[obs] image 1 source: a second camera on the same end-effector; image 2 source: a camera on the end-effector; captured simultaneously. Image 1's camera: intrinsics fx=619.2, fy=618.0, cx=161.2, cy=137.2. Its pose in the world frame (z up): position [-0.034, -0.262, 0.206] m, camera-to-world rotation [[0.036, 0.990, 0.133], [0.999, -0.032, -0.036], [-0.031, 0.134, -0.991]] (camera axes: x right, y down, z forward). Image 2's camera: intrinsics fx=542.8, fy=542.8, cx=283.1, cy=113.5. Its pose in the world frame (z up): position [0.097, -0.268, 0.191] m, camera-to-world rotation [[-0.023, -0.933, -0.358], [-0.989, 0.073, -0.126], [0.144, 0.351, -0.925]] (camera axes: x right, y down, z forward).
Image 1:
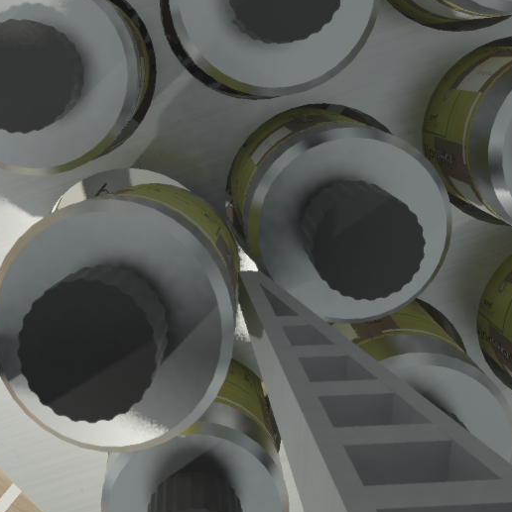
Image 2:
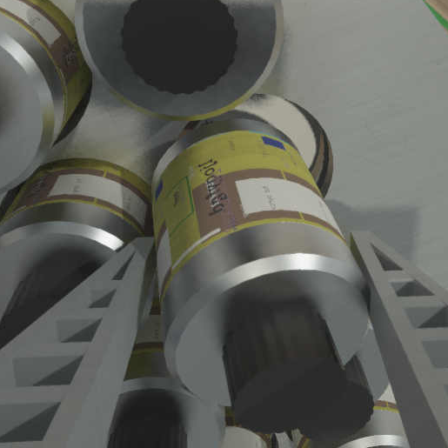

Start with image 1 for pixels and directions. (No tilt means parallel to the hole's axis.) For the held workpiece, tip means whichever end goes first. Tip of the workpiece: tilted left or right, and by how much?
Right by 8°
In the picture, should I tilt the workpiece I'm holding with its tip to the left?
Yes
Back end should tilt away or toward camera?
away
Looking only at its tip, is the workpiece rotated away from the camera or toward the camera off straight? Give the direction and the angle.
Away from the camera, 7°
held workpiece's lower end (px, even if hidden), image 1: [155, 267]
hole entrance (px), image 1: [129, 258]
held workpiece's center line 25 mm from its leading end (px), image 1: [138, 288]
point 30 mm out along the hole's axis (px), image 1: [118, 301]
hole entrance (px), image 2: [252, 171]
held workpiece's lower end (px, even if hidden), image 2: [229, 181]
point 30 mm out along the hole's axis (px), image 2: [263, 224]
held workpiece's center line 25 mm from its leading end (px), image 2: [245, 239]
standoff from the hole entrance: 6.1 mm
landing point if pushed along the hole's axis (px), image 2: [228, 172]
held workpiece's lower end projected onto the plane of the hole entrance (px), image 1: [156, 259]
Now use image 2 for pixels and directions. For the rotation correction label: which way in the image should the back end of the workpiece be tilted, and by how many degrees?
Left, 6°
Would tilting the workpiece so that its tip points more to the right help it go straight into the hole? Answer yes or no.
yes
